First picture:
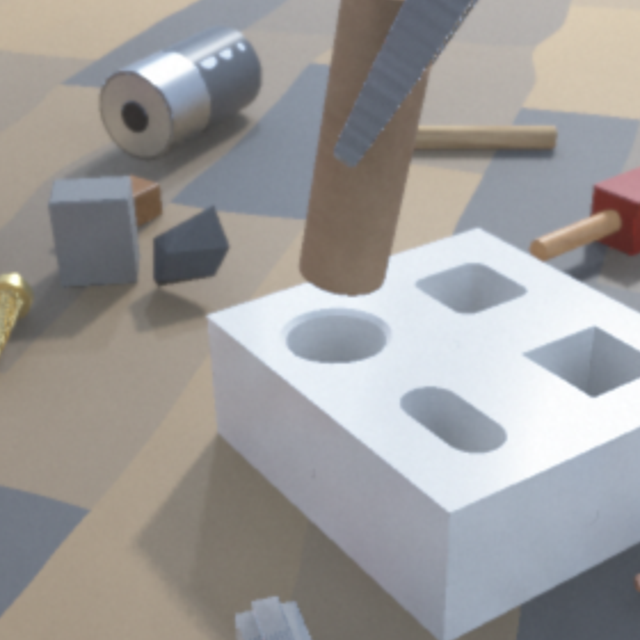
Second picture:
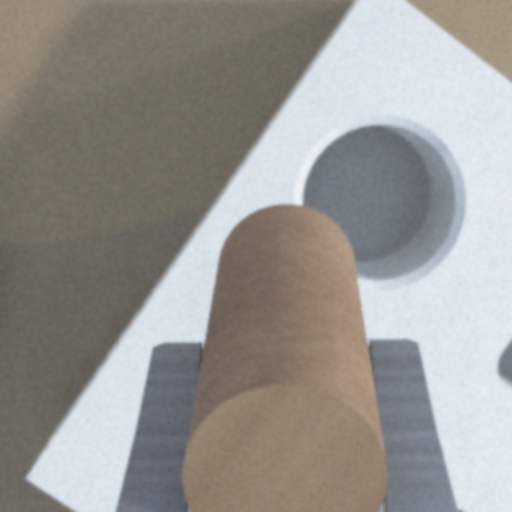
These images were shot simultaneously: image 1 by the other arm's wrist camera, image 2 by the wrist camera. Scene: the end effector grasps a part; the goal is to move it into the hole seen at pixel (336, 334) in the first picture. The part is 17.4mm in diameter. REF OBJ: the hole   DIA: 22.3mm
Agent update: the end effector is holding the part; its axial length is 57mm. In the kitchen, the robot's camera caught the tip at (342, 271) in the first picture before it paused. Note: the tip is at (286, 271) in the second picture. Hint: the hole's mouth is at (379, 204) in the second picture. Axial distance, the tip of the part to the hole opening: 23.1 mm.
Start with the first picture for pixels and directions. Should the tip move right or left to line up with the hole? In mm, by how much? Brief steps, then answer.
Tip at (342, 271), hole at (336, 334)
Gap along the axis ≈ 23.1 mm
Pushed straight in, it lands at (343, 371)
Its miss has a component of 7.0 px right
Scale that way ≈ 4.67 px/mm
Offset = 7.0 / 4.67 = 1.5 mm
=> 1.5 mm left
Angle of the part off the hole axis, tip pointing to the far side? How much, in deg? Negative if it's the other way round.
6
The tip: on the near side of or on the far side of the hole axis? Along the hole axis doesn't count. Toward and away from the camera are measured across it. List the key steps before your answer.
Tip at (342, 271), hole at (336, 334)
Gap along the axis ≈ 23.1 mm
Pushed straight in, it lands at (343, 371)
Its miss has a component of 37.1 px to the near side
Scale that way ≈ 2.38 px/mm
Offset = 37.1 / 2.38 = 15.6 mm
=> near side
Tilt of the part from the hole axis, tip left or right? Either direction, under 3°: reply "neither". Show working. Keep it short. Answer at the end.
Tip at (342, 271)
50 mm back along its center line: (388, 24)
If it were straight, that would be at (338, 11)
The difference has a component of 49.1 px right
At about 5.83 px/mm, that's 49.1 / 5.83 = 8.4 mm
Its back end leans asin(8.4 / 50) = 10° that way, so its tip points left
=> left
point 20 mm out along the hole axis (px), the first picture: (334, 251)
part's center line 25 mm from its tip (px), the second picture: (286, 342)
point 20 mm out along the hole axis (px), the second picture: (396, 214)
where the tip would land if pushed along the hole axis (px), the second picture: (281, 252)
